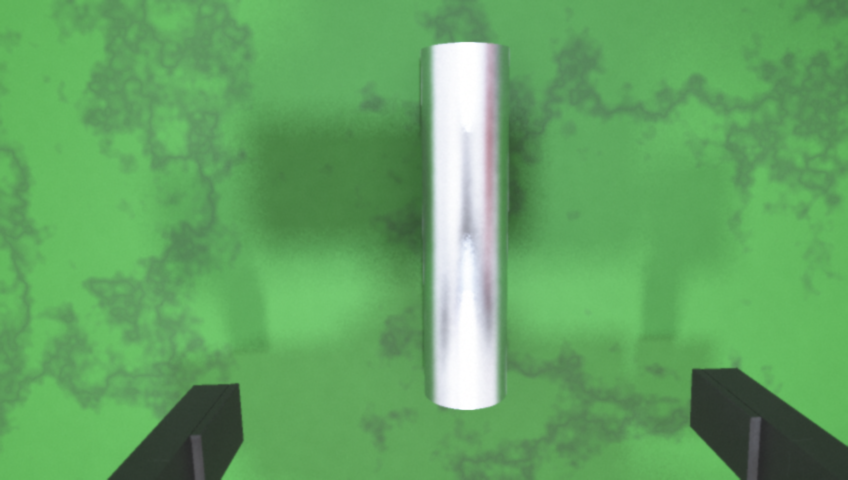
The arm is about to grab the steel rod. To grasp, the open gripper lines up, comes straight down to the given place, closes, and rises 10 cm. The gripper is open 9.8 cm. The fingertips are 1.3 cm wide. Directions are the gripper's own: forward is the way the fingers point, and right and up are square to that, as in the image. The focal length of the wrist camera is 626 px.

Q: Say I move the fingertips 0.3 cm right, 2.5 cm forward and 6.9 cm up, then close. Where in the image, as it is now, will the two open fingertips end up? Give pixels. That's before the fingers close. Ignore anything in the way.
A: (260, 96) and (667, 83)

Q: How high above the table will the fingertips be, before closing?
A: 0.7 cm

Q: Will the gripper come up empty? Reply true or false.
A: false
